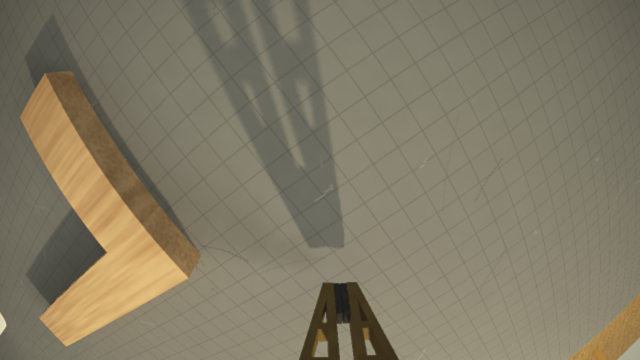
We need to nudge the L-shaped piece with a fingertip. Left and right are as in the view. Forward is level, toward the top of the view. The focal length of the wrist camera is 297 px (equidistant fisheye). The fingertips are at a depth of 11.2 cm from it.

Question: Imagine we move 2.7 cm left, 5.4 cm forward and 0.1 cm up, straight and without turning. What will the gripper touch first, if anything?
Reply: Nothing
